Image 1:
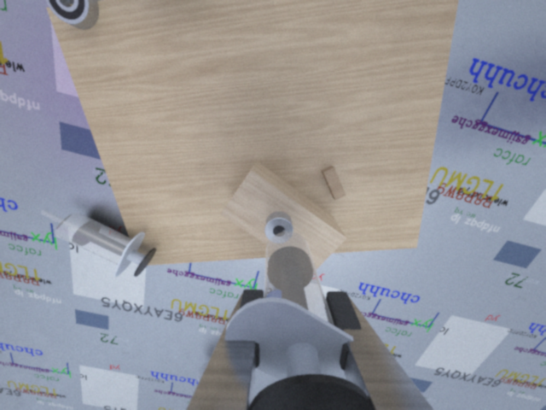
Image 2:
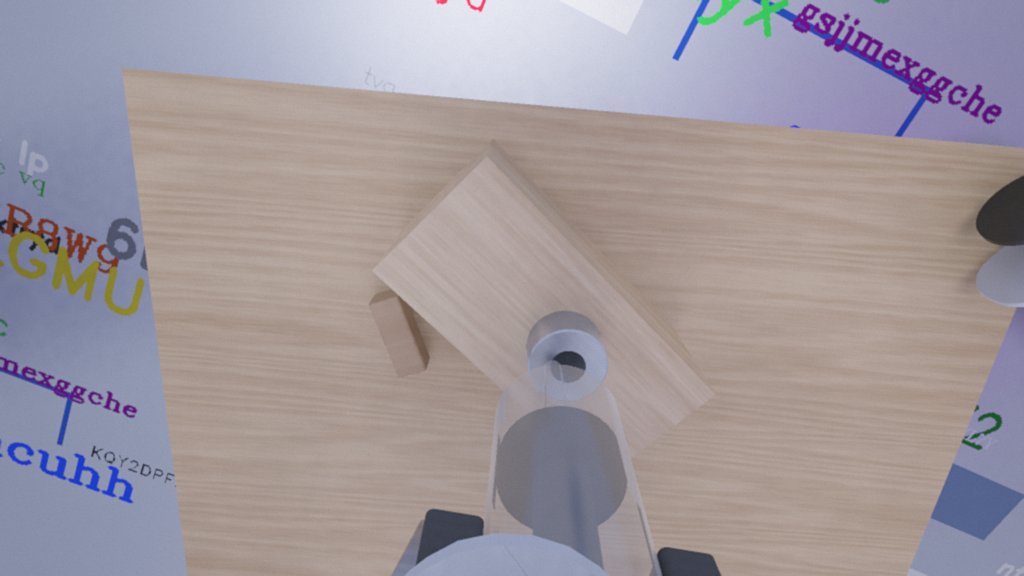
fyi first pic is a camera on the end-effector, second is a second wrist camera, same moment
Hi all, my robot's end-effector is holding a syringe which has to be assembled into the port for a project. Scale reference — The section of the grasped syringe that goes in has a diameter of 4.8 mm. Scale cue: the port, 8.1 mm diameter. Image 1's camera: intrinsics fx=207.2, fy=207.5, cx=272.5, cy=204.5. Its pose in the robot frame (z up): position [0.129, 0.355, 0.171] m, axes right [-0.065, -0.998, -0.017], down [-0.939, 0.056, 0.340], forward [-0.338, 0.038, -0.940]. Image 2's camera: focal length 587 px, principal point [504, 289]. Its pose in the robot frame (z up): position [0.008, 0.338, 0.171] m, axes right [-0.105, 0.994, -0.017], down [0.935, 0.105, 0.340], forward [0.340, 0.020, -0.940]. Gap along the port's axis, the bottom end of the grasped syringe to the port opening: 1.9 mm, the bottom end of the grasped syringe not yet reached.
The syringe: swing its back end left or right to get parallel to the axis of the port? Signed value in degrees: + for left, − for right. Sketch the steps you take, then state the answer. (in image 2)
Leading end at [552, 368]
50 mm back along its center line: [565, 529]
If it were straight, that would be at [573, 530]
The difference has a component of 8.1 px left
At about 7.0 px/mm, that's 8.1 / 7.0 = 1.2 mm
Its back end leans asin(1.2 / 50) = 1° that way, so its leading end points right
Answer: -1

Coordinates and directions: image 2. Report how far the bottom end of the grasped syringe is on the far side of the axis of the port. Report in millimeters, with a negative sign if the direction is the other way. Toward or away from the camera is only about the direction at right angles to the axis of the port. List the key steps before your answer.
Image 2: leading end at [552, 368], port at [568, 366]
Image 1: leading end at [285, 232], port at [279, 231]
Let g be the gap along the axis, d the offset away from image 2's camera, and s the offset to the right in image 2
s ≈ -3.5 mm
In image 2 it looks -0.3 mm out along the axis: 0.47 g + 0.88 d + 0.02 s = -0.3
In image 1 it looks 1.0 mm out along the axis: 0.46 g - 0.85 d + 0.27 s = 1.0
Solving: g = 1.9 mm, d = -1.3 mm
Answer: -1.3
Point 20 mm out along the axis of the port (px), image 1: [279, 247]
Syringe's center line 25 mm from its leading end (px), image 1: [288, 255]
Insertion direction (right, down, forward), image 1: [0.02, -0.34, 0.94]
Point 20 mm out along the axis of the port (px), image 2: [576, 414]
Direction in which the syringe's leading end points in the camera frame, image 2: [0.04, -0.34, 0.94]
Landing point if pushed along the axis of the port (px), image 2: [551, 364]
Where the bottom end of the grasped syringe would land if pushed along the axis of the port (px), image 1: [284, 231]
